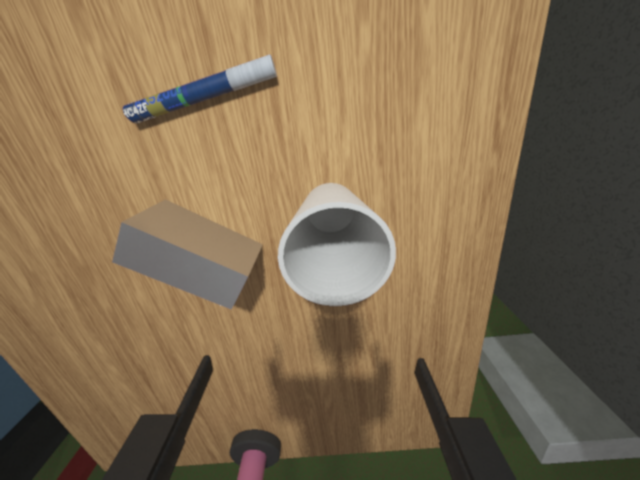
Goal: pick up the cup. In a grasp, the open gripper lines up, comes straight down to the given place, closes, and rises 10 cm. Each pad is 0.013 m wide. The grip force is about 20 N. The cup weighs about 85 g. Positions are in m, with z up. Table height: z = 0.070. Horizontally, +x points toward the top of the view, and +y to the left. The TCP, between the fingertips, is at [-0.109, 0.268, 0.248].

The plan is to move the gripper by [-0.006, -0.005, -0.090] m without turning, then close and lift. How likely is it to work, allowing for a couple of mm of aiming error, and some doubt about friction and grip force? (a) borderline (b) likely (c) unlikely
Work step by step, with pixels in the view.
Open fingertips: [260, 276] and [384, 279]
Their height above the table: 0.088 m
Way in: clear.
The fingers overlap it by 0.024 m from their tips.
They only catch its edge, so the first finger pushes it aside.
Answer: c
